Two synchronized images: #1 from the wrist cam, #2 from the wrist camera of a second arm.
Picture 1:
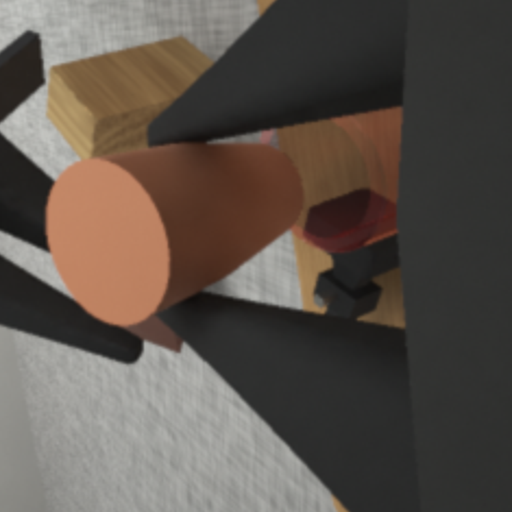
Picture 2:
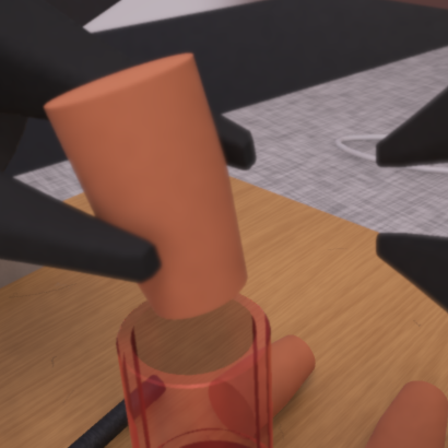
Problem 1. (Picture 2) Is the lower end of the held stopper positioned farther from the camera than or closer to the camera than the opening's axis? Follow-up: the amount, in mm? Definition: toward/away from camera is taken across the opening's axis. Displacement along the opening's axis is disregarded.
2.2 mm closer
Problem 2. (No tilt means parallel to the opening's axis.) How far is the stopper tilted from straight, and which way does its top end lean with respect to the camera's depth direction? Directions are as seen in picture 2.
9.2 degrees, top end away from the camera
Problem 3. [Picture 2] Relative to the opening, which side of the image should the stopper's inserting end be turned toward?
Left
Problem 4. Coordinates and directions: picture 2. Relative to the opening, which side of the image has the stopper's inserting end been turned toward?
Right
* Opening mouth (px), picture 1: (314, 176)
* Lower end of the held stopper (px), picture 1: (257, 191)
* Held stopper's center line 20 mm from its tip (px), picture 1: (187, 214)
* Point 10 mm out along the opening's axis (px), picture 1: (271, 191)
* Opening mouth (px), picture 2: (193, 330)
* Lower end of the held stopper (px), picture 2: (200, 290)
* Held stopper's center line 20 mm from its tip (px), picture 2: (161, 190)
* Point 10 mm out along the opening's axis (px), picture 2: (190, 287)
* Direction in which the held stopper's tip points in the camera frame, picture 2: [0.31, 0.90, 0.31]
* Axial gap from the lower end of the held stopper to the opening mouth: 10.7 mm
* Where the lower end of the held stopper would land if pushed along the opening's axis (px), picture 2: (204, 336)
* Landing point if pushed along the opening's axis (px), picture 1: (302, 175)
